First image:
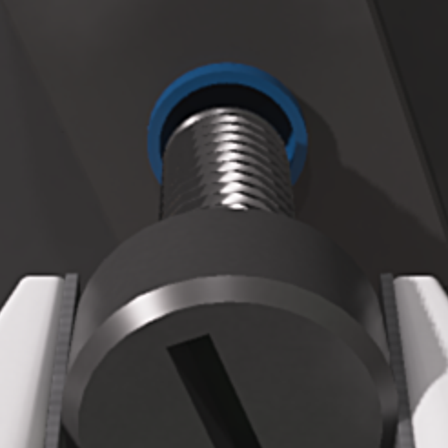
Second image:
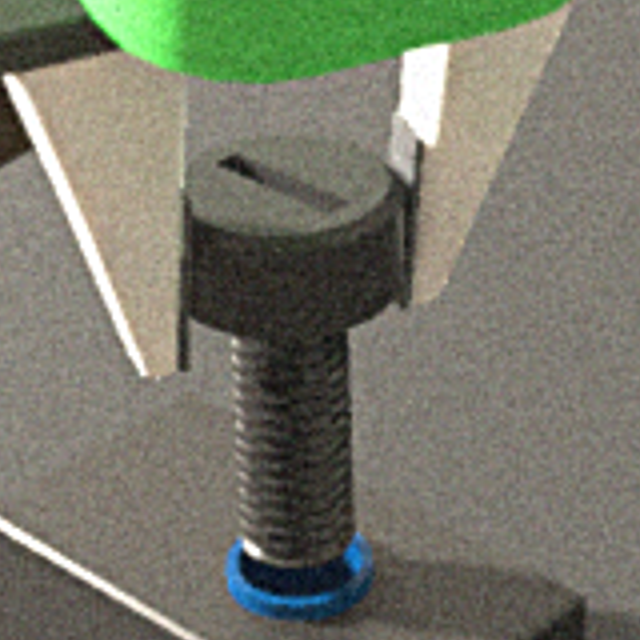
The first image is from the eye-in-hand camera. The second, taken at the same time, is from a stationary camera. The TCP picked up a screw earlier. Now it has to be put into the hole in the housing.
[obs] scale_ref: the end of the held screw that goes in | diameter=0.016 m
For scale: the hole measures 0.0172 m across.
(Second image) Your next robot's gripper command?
It's lined up and straight, so slide it straight in.
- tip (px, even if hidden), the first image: (225, 164)
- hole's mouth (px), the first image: (227, 146)
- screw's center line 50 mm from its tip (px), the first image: (229, 401)
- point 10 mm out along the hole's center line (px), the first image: (227, 182)
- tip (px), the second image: (298, 537)
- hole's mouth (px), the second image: (299, 560)
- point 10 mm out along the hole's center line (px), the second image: (296, 500)
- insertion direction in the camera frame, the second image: [0.05, 0.88, 0.47]
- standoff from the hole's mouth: 4.2 mm
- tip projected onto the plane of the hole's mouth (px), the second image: (299, 562)
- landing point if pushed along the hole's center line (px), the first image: (225, 149)

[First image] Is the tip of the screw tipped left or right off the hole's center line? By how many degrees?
left, 1°
